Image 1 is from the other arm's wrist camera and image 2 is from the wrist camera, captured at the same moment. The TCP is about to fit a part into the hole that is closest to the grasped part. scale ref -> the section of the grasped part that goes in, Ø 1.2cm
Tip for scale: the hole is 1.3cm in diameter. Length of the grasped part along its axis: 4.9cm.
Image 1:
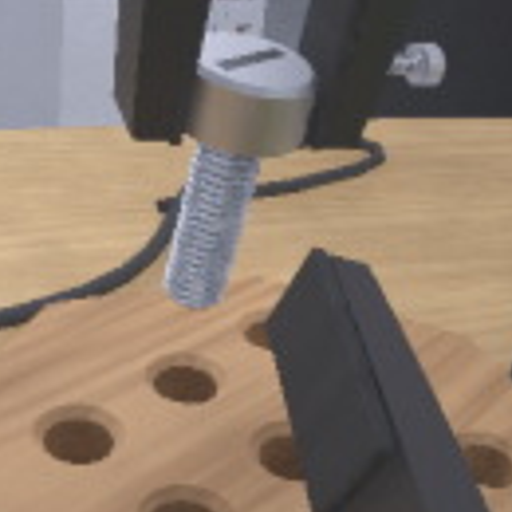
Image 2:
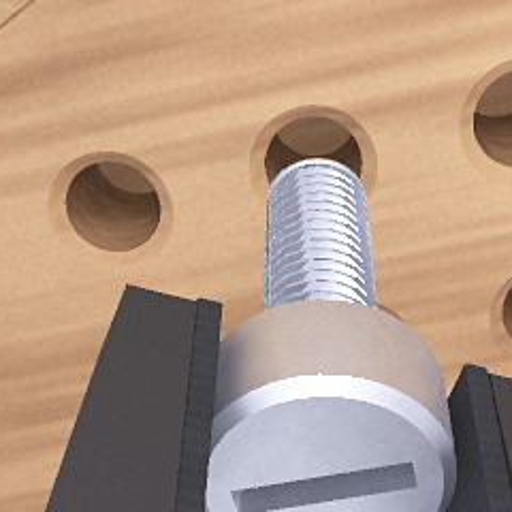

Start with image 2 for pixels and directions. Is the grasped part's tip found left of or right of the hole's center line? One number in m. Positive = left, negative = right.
-0.0005

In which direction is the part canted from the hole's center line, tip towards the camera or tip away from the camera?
towards

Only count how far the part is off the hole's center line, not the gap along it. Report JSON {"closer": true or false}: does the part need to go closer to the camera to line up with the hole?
{"closer": false}
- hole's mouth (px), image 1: [186, 377]
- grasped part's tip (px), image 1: [192, 290]
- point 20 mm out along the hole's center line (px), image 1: [198, 291]
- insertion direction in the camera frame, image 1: [-0.01, 0.87, 0.49]
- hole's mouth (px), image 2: [313, 169]
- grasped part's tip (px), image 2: [316, 201]
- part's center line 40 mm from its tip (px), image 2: [322, 424]
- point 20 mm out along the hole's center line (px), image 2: [312, 225]
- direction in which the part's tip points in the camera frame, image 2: [0.00, -0.65, 0.76]
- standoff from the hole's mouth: 0.0188 m
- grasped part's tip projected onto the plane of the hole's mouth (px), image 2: [317, 151]
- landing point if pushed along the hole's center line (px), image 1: [182, 369]
